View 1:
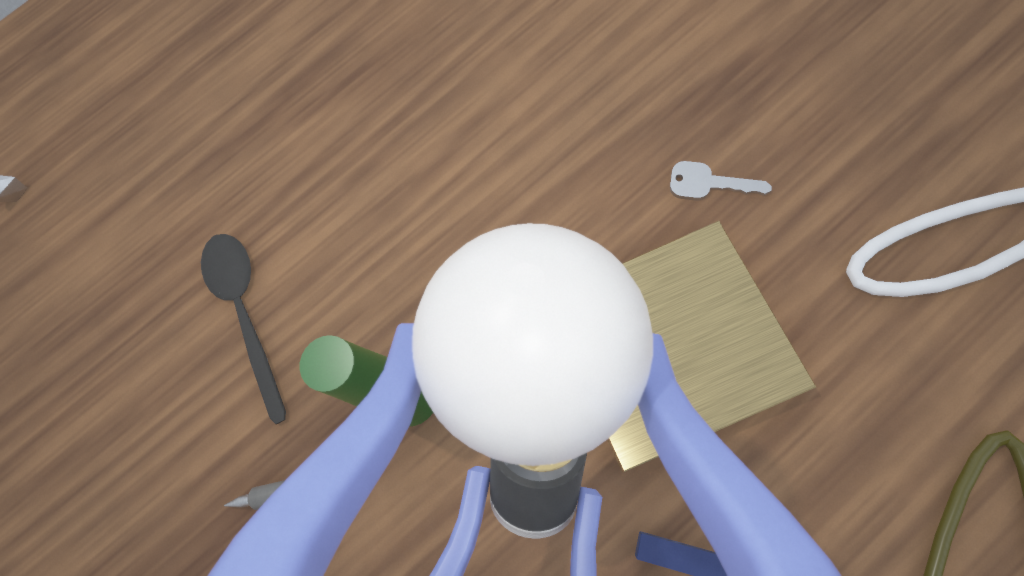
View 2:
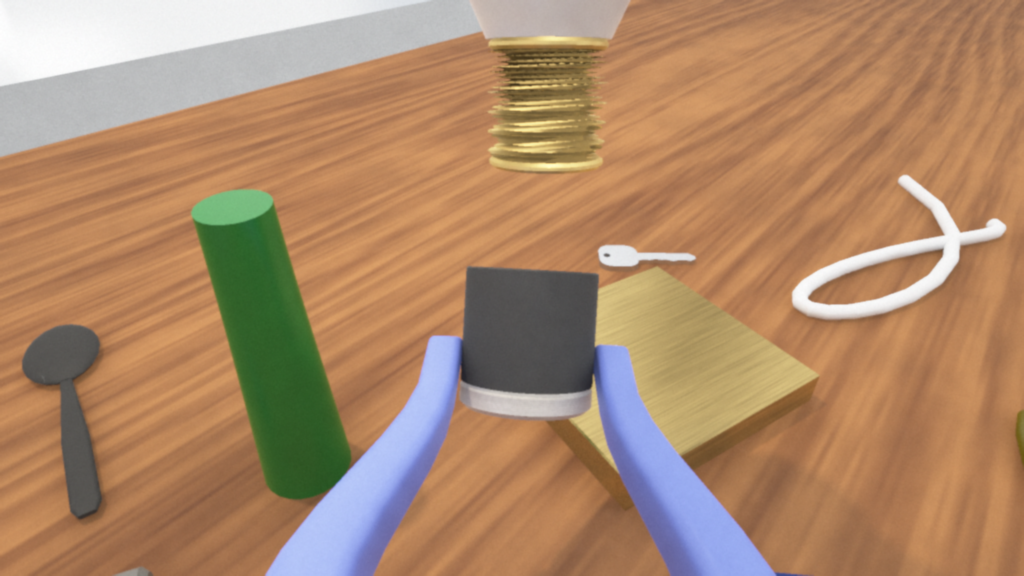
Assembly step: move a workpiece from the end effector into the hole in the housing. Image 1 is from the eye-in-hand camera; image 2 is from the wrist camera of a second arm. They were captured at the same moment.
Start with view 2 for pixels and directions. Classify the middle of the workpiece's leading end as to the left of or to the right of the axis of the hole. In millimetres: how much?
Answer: Right, 1.6 mm

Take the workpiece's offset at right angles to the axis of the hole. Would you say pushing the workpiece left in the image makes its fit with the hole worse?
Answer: No

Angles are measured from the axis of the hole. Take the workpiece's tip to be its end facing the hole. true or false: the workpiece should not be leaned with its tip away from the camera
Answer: true

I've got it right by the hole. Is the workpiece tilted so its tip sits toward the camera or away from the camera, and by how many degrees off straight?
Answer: Tip away from the camera, 19°

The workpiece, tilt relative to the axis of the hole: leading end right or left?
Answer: Right

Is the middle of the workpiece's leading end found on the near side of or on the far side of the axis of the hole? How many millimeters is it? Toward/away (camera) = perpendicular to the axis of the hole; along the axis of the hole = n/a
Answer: Near side, 11.0 mm

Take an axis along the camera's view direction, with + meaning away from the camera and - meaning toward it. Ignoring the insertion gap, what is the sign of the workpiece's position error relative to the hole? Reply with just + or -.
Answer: -
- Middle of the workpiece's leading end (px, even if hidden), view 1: (541,429)
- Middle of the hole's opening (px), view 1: (539,444)
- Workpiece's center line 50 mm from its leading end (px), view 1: (533,356)
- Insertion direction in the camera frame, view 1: [-0.03, 0.76, 0.65]
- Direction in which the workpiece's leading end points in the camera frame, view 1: [0.08, 0.53, 0.85]
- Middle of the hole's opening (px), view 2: (532,269)
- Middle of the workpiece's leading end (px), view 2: (545,165)
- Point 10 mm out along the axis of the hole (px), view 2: (534,228)
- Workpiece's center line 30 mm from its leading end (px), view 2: (548,18)
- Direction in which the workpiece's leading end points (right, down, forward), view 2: [0.00, 0.94, 0.34]
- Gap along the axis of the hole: 23.3 mm
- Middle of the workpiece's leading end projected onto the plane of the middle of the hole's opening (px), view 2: (539,269)
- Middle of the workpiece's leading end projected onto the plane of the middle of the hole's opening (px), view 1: (536,474)
